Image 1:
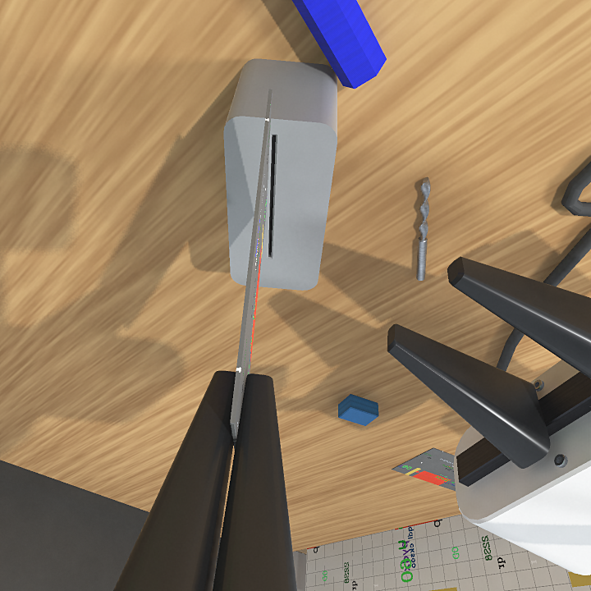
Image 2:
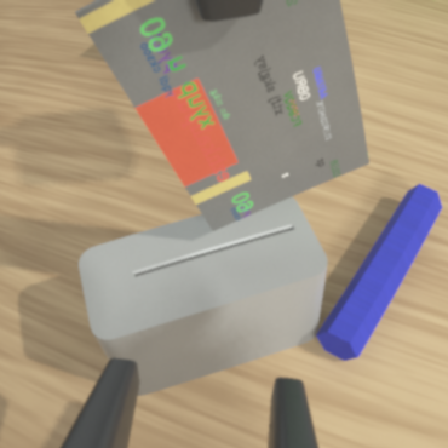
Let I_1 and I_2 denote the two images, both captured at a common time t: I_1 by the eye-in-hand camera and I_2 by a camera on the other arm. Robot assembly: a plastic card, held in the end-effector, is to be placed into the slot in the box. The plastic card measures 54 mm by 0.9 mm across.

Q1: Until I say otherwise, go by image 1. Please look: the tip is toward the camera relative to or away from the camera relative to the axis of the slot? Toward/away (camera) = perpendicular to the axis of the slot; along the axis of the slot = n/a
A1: Toward

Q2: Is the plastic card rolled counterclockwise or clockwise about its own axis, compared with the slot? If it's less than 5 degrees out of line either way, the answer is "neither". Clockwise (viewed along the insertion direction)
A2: neither

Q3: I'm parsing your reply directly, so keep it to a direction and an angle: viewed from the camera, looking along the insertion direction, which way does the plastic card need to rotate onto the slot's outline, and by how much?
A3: counterclockwise 2°

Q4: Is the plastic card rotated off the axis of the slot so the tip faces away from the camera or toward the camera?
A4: Toward

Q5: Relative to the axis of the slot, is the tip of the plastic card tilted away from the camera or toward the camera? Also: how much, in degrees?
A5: Toward, 15 degrees

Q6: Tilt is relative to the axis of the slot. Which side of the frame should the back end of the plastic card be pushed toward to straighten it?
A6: Left

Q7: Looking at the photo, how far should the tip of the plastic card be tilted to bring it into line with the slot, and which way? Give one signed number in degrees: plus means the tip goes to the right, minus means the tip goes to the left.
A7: 2°
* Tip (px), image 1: (267, 161)
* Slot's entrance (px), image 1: (271, 203)
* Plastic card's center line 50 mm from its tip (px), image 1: (251, 308)
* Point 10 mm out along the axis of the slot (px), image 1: (268, 220)
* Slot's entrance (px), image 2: (214, 249)
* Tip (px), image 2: (291, 196)
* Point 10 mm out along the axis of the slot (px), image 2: (211, 230)
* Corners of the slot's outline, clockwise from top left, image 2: (136, 271), (288, 226), (290, 229), (137, 274)
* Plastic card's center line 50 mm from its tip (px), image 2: (246, 78)
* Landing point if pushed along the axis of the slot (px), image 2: (290, 226)
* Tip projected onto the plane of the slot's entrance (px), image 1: (271, 137)

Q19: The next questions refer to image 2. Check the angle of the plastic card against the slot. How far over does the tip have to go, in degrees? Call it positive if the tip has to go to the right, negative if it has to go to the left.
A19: -14°

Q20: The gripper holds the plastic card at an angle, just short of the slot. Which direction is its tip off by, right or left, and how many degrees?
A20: Right, 14 degrees

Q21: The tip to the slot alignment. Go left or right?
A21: Left

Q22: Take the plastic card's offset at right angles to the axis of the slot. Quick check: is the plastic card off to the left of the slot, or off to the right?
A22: It's off to the right.
